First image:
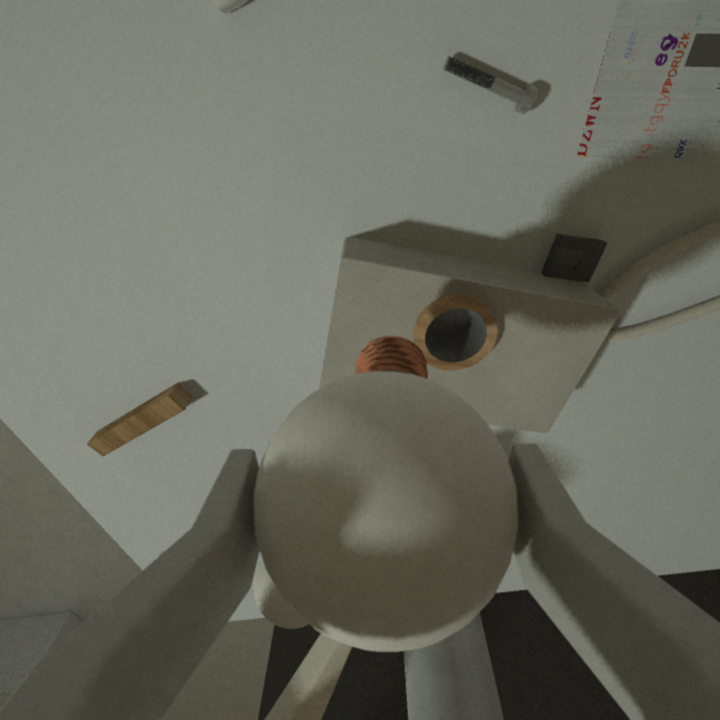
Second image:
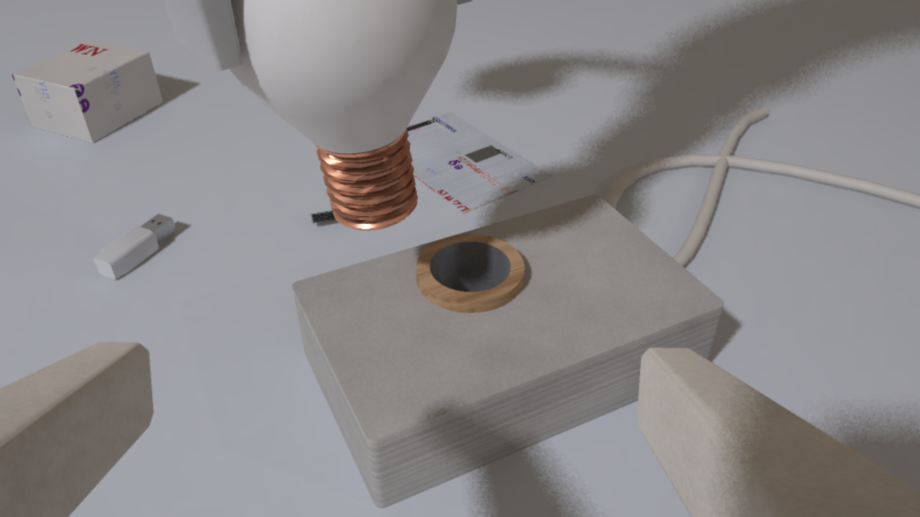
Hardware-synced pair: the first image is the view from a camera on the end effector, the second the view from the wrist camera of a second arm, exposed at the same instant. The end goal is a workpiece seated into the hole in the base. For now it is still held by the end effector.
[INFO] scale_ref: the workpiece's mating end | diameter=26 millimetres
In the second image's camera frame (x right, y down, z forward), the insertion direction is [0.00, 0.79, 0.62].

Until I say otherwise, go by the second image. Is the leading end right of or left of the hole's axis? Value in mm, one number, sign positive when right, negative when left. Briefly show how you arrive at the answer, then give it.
Leading end at (375, 206), hole at (470, 265)
Gap along the axis ≈ 32.9 mm
Pushed straight in, it lands at (383, 291)
Its miss has a component of 88.1 px left
Scale that way ≈ 3.04 px/mm
Offset = 88.1 / 3.04 = 29.0 mm
Final answer: -29.0
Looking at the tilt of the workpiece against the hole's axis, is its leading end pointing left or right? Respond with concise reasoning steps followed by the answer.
Leading end at (375, 206)
50 mm back along its center line: (342, 43)
If it were straight, that would be at (361, 41)
The difference has a component of 18.7 px left
At about 4.0 px/mm, that's 18.7 / 4.0 = 4.7 mm
Its back end leans asin(4.7 / 50) = 5° that way, so its leading end points right
Final answer: Right
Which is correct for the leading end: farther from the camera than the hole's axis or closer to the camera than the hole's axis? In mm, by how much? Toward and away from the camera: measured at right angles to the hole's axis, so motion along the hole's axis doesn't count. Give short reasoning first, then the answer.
The second image: leading end at (375, 206), hole at (470, 265)
The first image: leading end at (391, 364), hole at (455, 336)
Let g be the gap along the axis, d the offset away from the second image's camera, and s the offset to the right in the second image
s ≈ -28.9 mm
In the second image it looks 17.2 mm out along the axis: 0.78 g + 0.62 d + 0.05 s = 17.2
In the first image it looks -24.9 mm across the axis (right is positive): 0.86 d + 0.52 s = -24.9
Solving: g = 33.0 mm, d = -11.5 mm
Final answer: 11.5 mm closer
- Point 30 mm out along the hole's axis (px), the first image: (470, 375)
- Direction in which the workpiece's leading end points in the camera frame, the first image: [0.10, -0.51, 0.86]
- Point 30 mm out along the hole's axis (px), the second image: (471, 190)
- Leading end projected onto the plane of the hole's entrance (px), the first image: (387, 323)
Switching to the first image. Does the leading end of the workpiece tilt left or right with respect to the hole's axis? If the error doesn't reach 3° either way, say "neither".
Right
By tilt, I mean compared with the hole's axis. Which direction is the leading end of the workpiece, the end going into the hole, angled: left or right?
right
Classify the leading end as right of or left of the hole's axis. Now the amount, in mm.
27.3 mm left
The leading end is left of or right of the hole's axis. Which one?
Left
